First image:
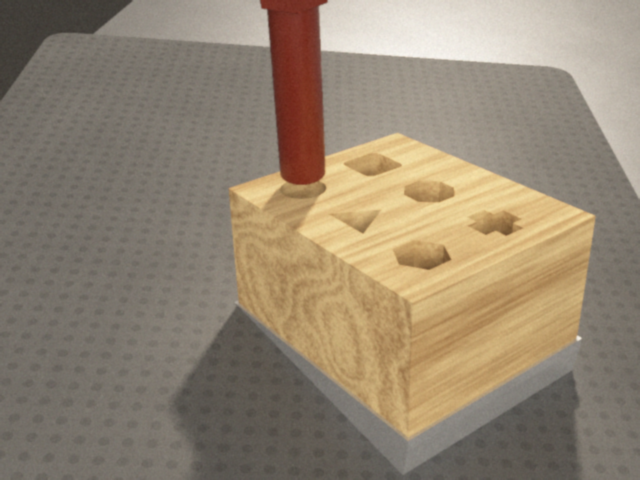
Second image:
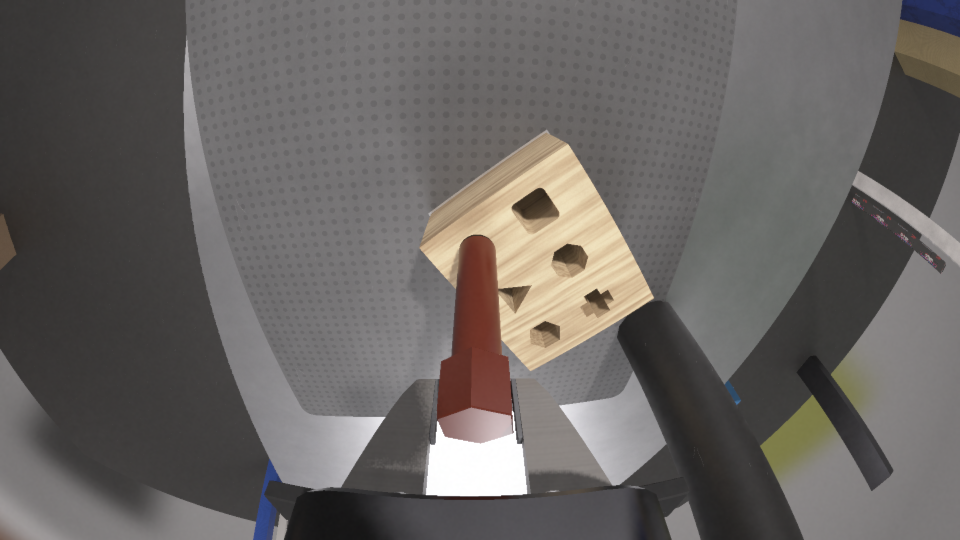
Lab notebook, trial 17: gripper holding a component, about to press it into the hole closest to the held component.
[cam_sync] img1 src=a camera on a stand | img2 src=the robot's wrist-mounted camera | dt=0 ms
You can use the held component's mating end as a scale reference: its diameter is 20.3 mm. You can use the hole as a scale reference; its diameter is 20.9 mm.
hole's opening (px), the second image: x=477, y=251
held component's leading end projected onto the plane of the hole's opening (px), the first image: x=303, y=185
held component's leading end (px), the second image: x=477, y=251
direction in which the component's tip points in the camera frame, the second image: [0.00, -0.61, 0.79]
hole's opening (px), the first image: x=303, y=188
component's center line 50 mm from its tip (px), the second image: x=477, y=315

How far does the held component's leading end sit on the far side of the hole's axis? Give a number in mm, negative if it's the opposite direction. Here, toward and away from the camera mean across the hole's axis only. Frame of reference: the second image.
-3

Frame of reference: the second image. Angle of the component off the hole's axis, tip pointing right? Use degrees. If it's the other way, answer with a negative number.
0.9
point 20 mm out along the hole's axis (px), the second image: x=477, y=266
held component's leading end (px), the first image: x=302, y=171

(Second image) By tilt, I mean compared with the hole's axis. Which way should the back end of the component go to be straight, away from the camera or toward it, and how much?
Toward the camera, 10.2 degrees.

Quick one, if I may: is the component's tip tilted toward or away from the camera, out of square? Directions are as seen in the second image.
Toward
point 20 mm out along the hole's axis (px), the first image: x=301, y=146
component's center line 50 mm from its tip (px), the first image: x=296, y=69
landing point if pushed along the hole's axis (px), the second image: x=477, y=246
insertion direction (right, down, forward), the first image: [0.03, 0.87, 0.49]
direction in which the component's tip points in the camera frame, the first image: [0.04, 0.77, 0.63]
